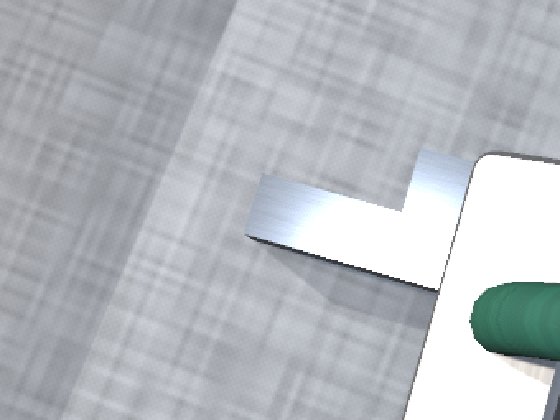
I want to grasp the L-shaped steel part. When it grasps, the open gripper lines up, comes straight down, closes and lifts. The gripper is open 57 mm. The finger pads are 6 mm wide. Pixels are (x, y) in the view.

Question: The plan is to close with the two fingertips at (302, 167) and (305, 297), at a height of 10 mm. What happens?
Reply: It swings in the fingers, since they grip too far from its center of mass.
